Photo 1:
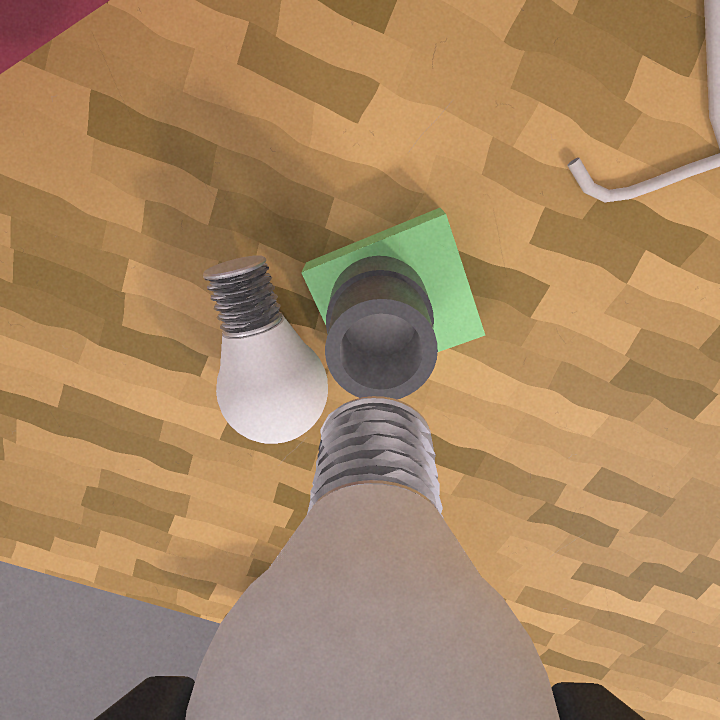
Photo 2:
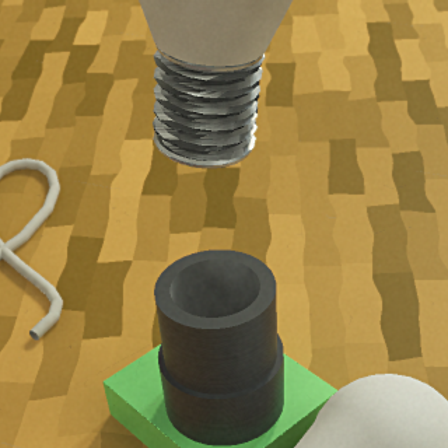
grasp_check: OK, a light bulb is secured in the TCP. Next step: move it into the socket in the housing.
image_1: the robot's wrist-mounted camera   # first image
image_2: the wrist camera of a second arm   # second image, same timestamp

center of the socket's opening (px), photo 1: x=381, y=352
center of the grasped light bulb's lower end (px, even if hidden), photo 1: x=376, y=437
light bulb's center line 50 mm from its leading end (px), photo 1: x=372, y=675
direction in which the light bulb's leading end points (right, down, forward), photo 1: [0.04, -0.54, 0.84]
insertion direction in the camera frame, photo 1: [0.02, -0.42, 0.91]
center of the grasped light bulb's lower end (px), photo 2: x=203, y=143
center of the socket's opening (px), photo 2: x=215, y=287
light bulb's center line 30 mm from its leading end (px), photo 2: x=211, y=23
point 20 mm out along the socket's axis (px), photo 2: x=210, y=231
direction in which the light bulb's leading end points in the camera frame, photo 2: [-0.09, 0.71, 0.70]
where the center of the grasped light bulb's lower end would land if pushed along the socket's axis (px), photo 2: x=216, y=292
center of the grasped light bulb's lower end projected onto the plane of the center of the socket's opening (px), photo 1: x=374, y=351
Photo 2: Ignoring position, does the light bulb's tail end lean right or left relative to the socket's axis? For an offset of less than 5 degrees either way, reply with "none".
right
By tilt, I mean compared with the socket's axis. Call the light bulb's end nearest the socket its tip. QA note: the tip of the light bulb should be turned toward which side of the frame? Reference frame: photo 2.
Right
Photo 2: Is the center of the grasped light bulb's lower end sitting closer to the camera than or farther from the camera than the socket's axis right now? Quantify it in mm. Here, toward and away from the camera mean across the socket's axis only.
closer, 2.2 mm
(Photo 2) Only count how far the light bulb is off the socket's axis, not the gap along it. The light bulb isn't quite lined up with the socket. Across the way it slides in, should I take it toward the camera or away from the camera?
away
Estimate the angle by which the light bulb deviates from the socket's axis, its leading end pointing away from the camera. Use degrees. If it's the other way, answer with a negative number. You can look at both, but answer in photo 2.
-1
